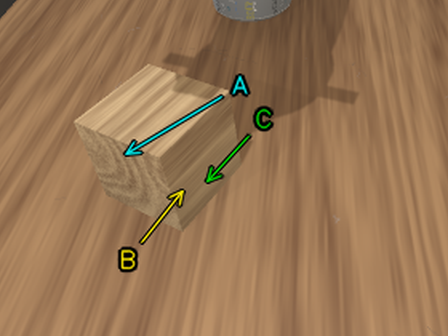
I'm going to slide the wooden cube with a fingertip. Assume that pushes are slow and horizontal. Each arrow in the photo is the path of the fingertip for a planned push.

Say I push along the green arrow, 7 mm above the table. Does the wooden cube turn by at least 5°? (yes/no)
yes
